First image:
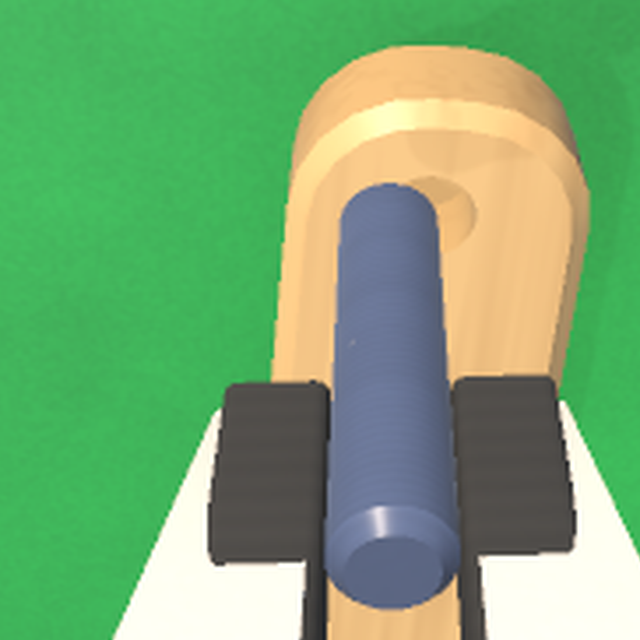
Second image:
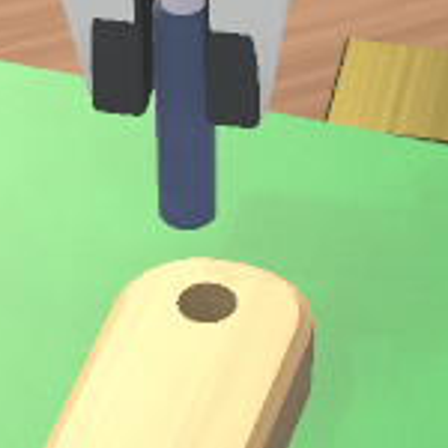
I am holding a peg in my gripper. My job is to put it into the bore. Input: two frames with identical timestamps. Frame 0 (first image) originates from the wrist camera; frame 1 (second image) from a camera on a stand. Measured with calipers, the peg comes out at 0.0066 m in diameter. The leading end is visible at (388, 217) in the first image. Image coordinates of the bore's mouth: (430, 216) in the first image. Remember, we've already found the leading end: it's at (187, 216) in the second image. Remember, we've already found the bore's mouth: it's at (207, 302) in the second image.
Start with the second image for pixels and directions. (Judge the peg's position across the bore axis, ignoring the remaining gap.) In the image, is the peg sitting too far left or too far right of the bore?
Left

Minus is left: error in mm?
-2.0 mm

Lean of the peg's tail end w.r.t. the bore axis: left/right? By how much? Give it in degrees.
0 degrees

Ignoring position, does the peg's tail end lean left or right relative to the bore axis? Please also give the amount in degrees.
0 degrees

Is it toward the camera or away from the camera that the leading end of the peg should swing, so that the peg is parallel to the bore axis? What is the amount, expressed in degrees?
0 degrees

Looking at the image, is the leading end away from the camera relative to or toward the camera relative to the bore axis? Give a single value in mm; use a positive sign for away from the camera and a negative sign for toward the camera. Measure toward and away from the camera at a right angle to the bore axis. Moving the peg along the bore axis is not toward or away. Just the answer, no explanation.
5.6

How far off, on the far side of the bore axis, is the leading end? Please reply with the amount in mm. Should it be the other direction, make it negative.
5.6
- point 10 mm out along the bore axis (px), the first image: (435, 298)
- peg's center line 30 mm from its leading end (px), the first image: (393, 568)
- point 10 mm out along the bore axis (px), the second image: (206, 235)
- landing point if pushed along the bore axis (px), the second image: (189, 269)
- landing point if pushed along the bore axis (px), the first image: (387, 157)
